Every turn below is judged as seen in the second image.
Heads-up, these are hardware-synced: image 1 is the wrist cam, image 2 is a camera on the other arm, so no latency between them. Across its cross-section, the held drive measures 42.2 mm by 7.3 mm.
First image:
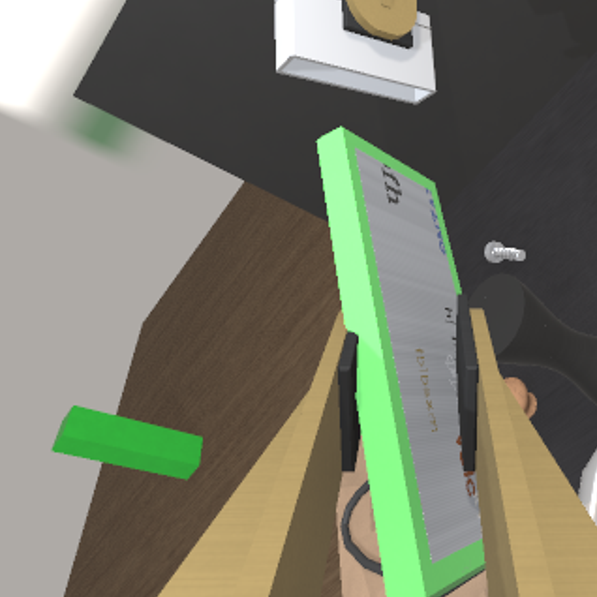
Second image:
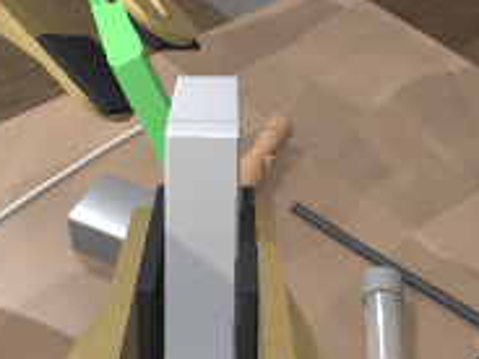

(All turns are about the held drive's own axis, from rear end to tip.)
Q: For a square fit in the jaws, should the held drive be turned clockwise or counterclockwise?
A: Counterclockwise
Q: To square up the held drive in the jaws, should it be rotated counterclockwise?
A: Yes
